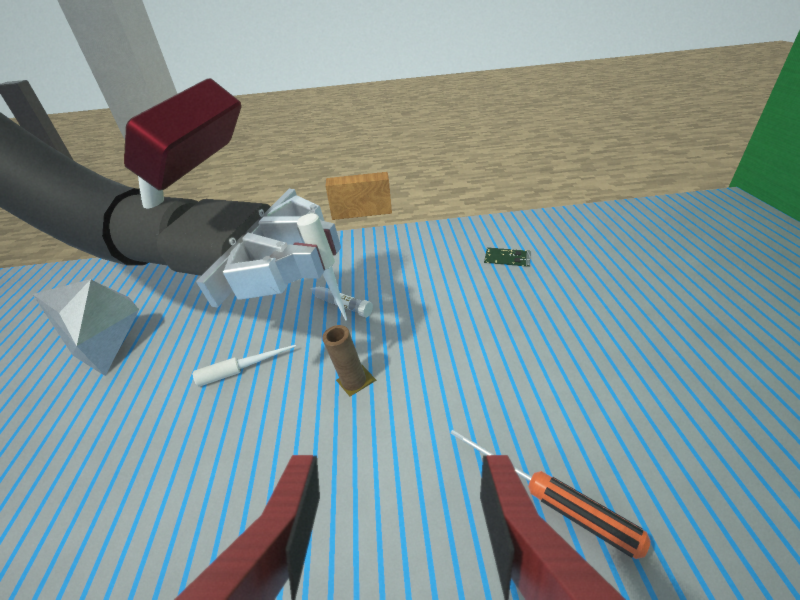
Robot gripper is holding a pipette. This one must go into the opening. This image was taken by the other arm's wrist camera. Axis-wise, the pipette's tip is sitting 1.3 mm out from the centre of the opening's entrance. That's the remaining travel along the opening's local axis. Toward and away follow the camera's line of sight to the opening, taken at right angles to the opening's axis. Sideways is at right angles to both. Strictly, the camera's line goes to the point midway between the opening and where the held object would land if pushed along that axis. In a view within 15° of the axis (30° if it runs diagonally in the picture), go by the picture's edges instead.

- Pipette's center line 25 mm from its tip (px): (336, 293)
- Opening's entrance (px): (335, 334)
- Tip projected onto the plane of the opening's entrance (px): (346, 320)
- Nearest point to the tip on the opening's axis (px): (335, 333)

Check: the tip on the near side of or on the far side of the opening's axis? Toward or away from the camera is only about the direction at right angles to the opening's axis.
Far side

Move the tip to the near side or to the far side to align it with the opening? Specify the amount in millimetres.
9.9 mm to the near side

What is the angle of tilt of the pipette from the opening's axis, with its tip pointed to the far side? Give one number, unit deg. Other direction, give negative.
-5

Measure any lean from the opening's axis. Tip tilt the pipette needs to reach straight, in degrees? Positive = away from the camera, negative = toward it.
+5°
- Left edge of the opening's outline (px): (326, 338)
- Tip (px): (346, 319)
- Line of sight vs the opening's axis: 46°
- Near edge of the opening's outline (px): (337, 341)
